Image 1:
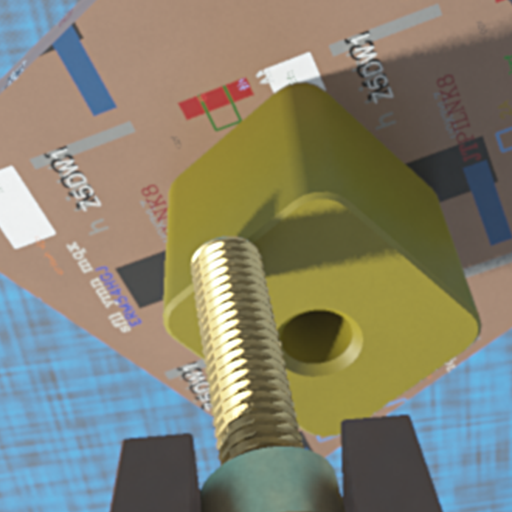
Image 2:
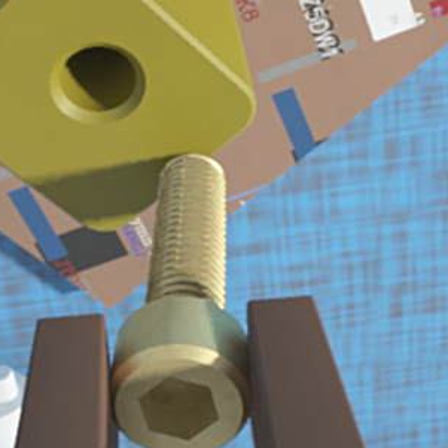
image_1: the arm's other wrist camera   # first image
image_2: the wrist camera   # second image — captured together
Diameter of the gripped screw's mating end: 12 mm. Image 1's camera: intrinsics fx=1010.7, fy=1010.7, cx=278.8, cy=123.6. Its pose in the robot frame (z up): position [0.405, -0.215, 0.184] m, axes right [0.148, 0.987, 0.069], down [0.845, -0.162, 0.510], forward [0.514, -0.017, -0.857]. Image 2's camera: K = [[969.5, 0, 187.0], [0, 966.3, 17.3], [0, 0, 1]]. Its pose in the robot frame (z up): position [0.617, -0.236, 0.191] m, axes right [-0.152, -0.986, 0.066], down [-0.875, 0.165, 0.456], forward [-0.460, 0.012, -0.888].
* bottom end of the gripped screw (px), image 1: x=225, y=260
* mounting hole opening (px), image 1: x=317, y=343
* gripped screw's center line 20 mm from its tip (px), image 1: x=242, y=351
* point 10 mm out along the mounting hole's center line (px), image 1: x=323, y=383
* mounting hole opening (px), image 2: x=97, y=84
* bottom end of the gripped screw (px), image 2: x=192, y=180
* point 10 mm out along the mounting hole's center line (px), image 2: x=96, y=116
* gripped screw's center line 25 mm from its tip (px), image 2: x=187, y=265
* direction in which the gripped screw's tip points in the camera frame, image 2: [0.04, -0.37, 0.93]
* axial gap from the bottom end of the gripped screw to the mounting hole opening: 0.9 mm
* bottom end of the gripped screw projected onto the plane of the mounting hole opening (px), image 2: x=192, y=177
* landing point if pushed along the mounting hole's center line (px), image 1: x=225, y=257
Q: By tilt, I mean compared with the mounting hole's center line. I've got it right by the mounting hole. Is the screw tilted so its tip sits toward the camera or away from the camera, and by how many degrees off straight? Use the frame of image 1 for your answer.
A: Tip toward the camera, 5.7°
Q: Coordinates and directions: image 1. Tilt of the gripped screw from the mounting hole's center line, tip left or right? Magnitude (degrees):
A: 5.5° left
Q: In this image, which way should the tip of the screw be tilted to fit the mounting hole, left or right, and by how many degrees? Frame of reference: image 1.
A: Right, 5.5 degrees
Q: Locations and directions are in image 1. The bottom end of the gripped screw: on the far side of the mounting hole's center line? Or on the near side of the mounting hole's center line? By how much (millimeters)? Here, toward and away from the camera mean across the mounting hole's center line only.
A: 21.5 mm to the near side
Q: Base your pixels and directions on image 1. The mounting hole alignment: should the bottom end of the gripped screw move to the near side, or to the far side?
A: far side
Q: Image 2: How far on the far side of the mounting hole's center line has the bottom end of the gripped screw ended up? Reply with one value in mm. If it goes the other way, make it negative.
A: 20.7
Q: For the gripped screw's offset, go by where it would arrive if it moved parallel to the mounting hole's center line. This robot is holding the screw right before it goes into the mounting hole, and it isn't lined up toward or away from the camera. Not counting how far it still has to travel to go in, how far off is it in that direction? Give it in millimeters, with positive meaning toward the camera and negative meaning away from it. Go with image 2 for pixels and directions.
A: -20.7 mm
